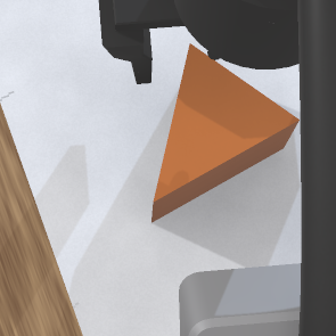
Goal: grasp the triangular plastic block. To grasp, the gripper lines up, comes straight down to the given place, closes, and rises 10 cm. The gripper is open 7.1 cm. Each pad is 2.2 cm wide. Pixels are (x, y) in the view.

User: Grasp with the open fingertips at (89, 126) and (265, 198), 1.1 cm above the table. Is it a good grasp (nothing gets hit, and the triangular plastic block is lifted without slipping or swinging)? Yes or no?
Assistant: Yes
